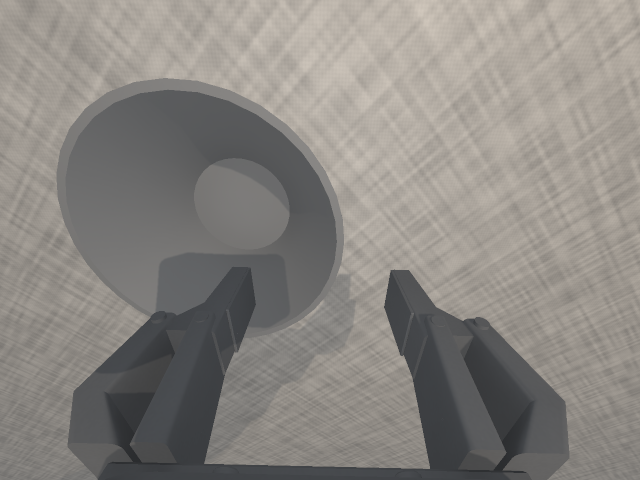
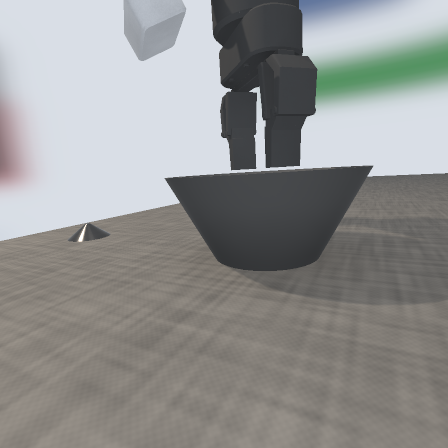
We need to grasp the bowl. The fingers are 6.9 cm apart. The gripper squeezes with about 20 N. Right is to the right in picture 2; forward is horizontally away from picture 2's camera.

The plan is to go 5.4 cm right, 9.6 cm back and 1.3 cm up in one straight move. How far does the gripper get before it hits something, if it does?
All the way
